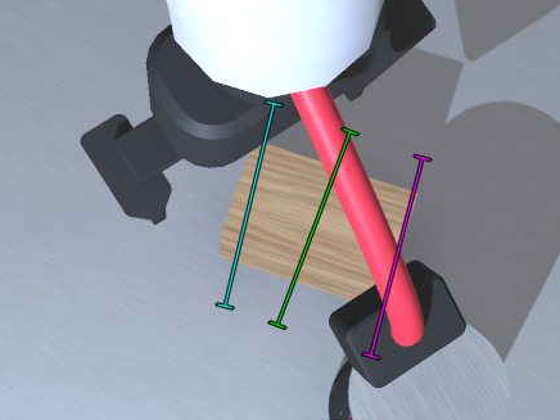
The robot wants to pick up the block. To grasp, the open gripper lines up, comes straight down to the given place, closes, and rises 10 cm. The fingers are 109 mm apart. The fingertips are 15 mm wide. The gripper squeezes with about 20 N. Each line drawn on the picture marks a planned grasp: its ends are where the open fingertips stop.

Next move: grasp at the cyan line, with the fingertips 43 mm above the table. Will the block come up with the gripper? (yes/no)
yes
